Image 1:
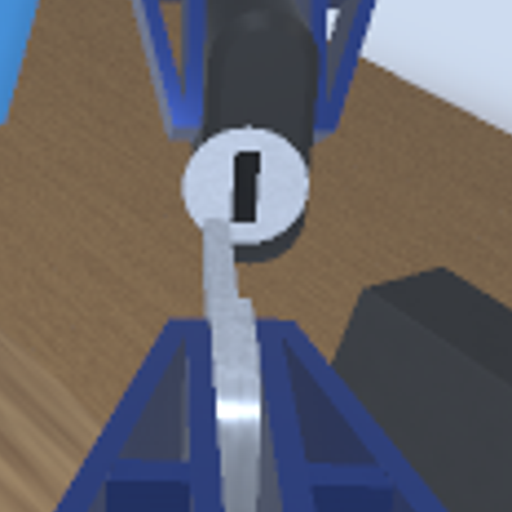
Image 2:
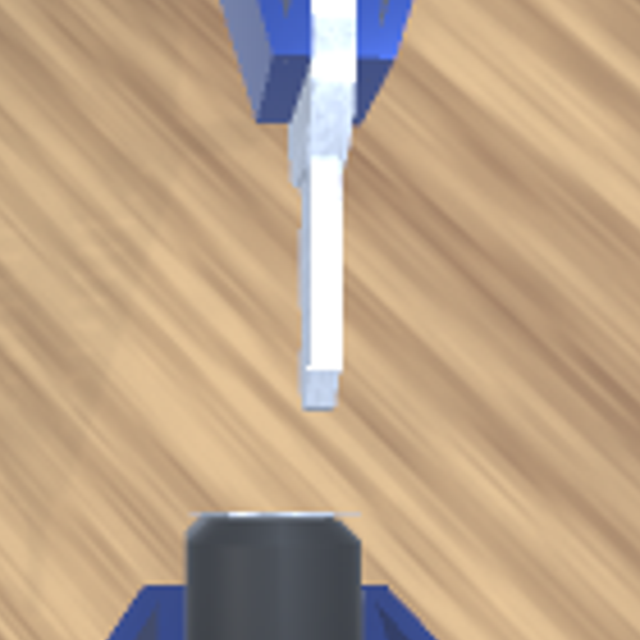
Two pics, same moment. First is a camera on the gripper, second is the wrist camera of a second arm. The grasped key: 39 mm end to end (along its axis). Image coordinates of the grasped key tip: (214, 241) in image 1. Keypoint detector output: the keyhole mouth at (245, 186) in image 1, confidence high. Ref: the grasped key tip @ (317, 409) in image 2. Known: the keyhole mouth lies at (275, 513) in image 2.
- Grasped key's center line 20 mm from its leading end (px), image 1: (222, 346)
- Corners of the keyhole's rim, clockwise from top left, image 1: (235, 150), (261, 151), (255, 222), (230, 221)
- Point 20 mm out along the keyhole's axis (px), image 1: (262, 267)
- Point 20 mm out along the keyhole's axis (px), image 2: (273, 282)
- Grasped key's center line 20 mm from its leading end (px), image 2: (318, 190)
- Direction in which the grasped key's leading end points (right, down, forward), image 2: [-0.02, 0.99, -0.13]
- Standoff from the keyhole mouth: 9.2 mm
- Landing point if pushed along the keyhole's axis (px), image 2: (318, 512)
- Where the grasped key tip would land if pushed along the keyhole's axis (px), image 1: (209, 206)
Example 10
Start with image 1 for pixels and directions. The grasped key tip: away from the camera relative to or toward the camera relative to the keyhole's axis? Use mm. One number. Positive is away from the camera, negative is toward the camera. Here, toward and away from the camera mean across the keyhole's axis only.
+1.7
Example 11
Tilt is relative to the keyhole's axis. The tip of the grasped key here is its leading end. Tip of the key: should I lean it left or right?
Left.
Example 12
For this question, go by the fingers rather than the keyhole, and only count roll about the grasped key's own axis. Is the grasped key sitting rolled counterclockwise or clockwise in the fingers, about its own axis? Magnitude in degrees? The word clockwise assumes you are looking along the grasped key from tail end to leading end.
0.1° clockwise
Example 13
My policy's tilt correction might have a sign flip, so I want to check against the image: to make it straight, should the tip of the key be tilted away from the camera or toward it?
The tip should be tilted away from the camera.
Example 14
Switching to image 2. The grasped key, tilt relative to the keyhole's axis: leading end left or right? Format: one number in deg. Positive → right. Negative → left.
-0.9
